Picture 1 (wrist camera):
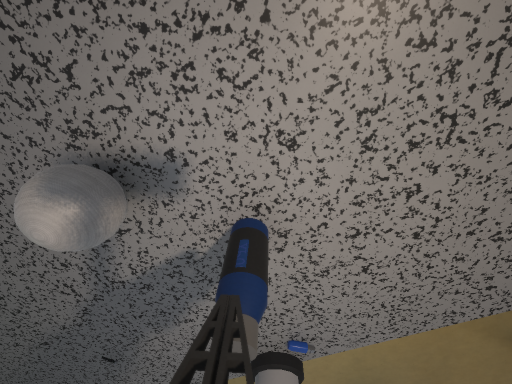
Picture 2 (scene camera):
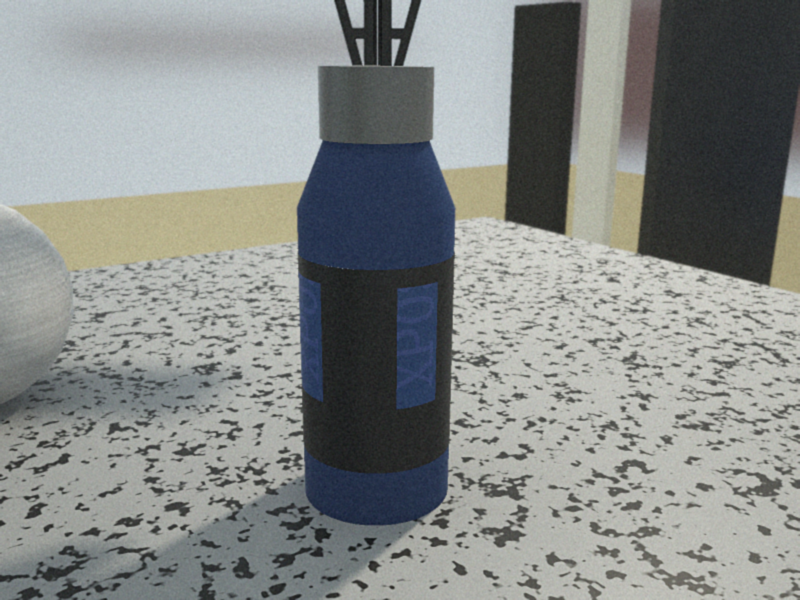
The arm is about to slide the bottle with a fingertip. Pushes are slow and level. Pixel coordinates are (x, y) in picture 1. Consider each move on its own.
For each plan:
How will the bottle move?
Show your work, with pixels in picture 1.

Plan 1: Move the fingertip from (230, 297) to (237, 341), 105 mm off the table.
Center of mass: (245, 271)
The push is 105 mm up, and the edge of the base is 20 mm past the center of mass.
Tipping takes table friction over about 0.2, and most tables have more.
Answer: It starts to tip over.

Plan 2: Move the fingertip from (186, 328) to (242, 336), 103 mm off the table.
Center of mass: (245, 271)
The push is 103 mm up, and the edge of the base is 20 mm past the center of mass.
Tipping takes table friction over about 0.2, and most tables have more.
Answer: It starts to tip over.
